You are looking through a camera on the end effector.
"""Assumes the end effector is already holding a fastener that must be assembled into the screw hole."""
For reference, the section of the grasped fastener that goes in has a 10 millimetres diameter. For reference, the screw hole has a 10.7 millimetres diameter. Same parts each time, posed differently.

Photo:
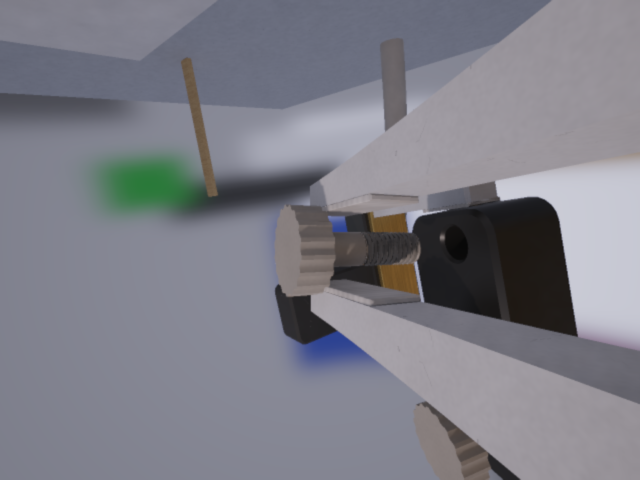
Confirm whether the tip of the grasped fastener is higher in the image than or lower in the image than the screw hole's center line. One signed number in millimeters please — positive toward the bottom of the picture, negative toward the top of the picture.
-1.7
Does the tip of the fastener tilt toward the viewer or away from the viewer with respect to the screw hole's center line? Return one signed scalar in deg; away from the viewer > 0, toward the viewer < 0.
9

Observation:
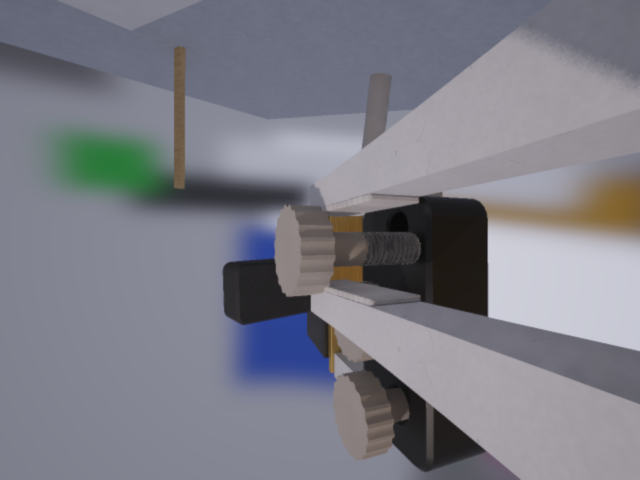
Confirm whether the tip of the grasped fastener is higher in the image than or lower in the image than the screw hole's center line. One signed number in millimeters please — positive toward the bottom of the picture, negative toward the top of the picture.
6.4
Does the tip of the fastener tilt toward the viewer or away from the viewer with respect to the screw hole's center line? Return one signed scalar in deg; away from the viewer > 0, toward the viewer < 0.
1

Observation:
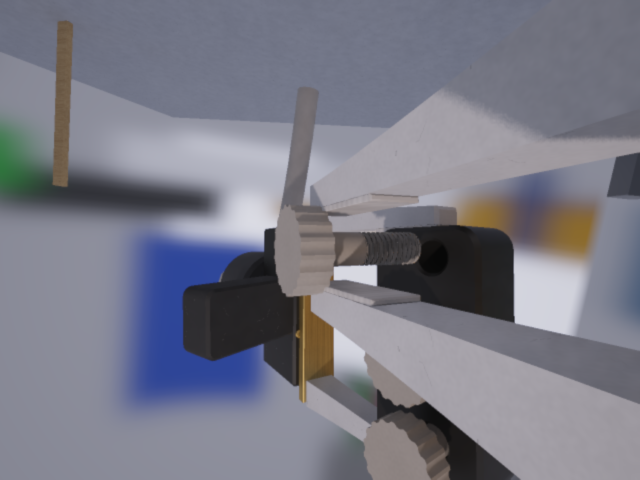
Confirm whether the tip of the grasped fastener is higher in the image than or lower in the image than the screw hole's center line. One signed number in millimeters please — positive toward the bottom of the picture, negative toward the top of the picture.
-2.9
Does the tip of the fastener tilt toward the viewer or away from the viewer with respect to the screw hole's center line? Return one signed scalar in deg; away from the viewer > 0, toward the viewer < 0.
-15

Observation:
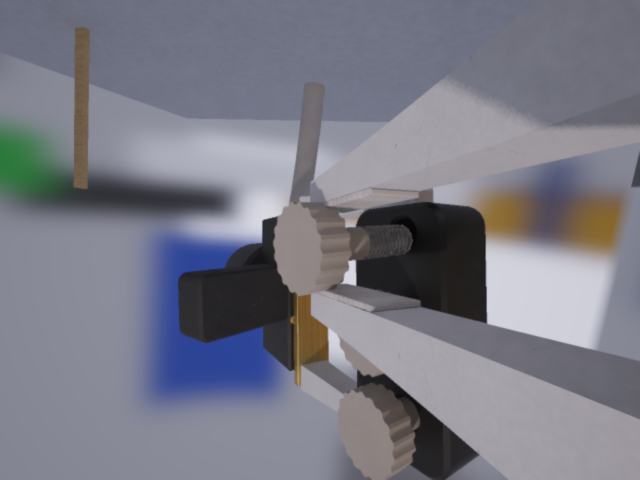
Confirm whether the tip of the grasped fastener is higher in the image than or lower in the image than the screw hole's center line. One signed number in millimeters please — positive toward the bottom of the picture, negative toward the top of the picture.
1.7
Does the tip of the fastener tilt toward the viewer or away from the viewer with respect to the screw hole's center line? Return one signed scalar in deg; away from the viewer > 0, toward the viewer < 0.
0

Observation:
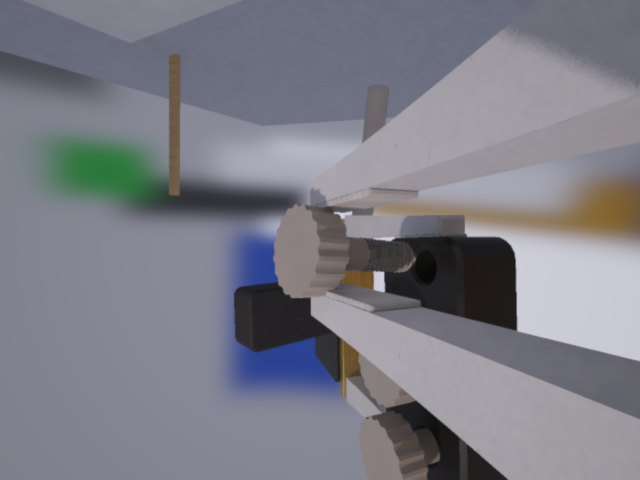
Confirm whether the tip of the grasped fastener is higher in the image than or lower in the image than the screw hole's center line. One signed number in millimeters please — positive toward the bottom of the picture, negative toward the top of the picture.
-3.5
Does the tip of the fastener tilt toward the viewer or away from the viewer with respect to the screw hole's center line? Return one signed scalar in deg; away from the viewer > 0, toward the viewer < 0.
11

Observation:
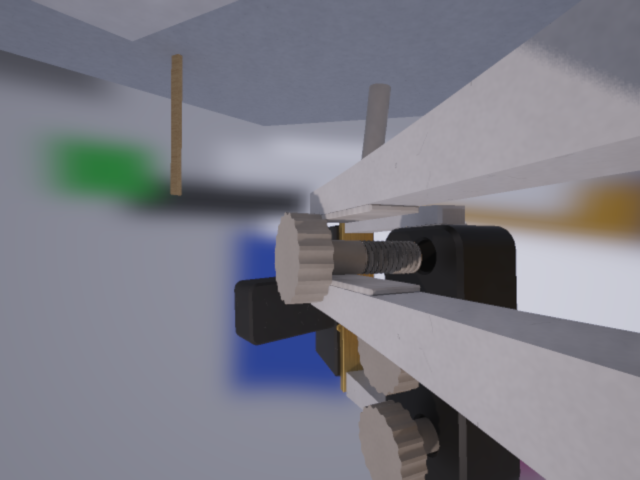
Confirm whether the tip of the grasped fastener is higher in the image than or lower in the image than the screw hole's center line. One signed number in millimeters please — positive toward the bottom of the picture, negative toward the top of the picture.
0.3
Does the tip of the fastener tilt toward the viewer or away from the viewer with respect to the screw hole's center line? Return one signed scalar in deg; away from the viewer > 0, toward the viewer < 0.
-1

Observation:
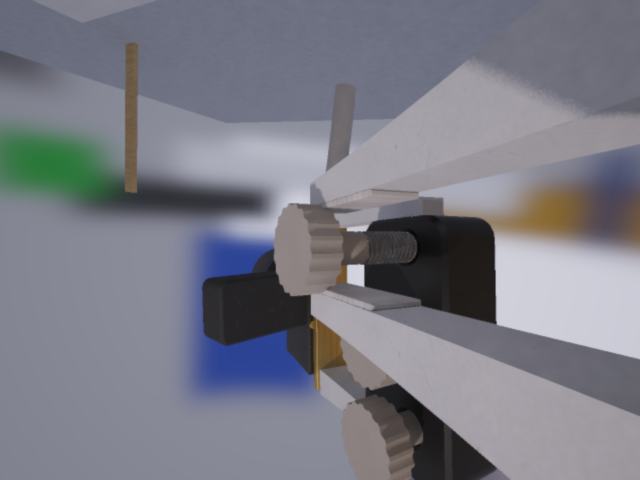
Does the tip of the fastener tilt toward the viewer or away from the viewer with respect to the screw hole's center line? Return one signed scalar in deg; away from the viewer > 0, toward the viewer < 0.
0
